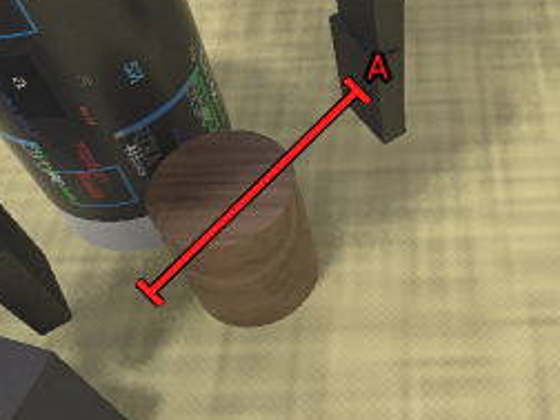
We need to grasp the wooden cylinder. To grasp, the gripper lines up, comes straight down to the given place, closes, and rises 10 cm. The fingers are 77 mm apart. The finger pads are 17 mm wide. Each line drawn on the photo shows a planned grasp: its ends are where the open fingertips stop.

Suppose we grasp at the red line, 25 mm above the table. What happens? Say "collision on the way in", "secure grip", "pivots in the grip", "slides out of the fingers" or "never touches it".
secure grip
